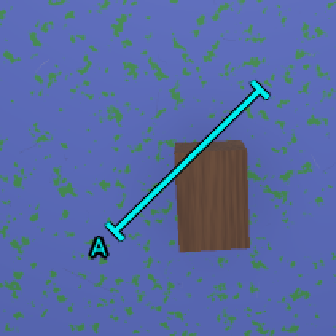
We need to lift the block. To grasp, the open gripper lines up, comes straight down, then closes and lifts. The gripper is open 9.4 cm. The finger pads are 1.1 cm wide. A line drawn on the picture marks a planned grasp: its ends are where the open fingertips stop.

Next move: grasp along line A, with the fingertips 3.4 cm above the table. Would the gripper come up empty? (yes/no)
yes
